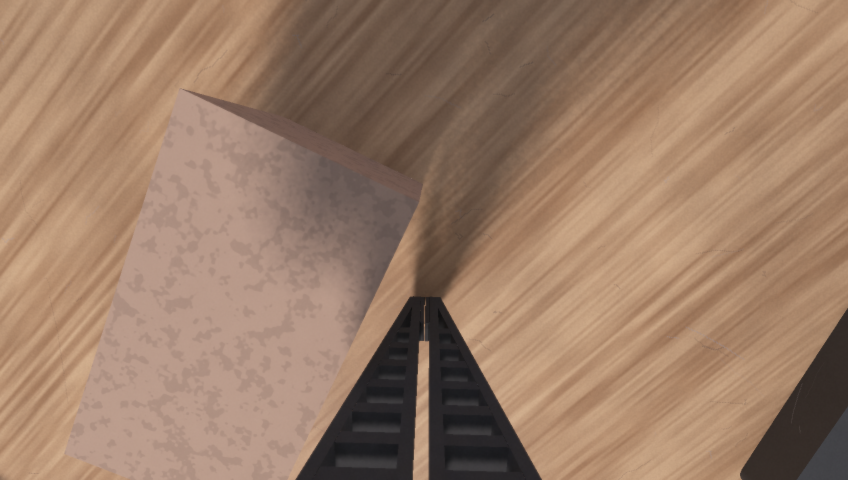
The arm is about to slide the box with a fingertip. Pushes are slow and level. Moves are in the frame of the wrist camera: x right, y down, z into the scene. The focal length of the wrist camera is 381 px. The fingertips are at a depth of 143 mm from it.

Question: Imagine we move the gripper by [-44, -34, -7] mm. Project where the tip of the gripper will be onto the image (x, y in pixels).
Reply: [300, 212]

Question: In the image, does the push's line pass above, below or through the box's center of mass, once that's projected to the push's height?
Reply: Above it

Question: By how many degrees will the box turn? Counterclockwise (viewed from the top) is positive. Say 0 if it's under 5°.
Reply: 34

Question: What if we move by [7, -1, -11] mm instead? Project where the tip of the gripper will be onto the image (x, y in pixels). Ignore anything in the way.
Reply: [445, 308]
